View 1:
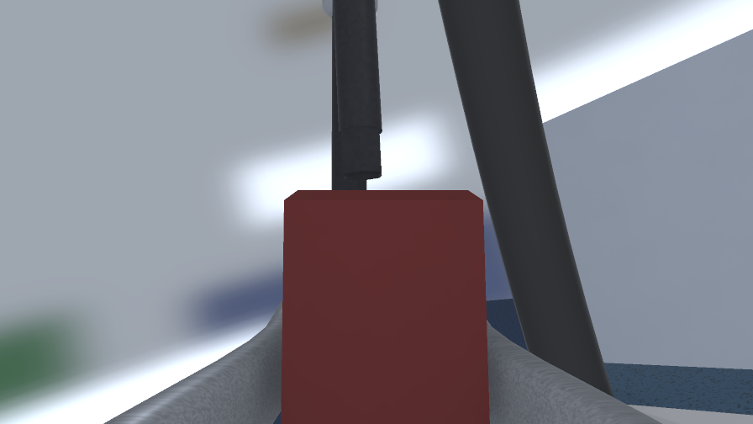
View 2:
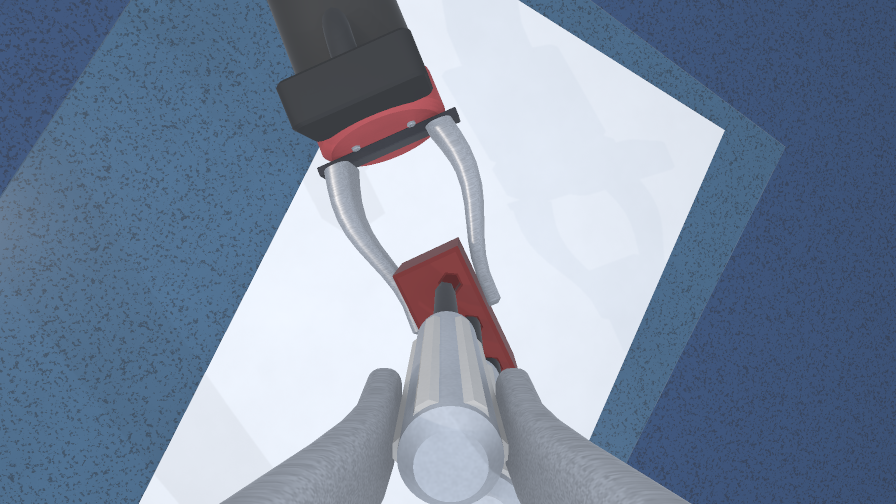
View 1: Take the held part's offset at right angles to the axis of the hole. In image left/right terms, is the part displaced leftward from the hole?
No

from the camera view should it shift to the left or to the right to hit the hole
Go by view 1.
to the left

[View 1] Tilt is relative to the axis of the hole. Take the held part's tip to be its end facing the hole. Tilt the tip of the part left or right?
Left

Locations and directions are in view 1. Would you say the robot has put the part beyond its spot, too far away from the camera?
Yes

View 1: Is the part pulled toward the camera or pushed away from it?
pushed
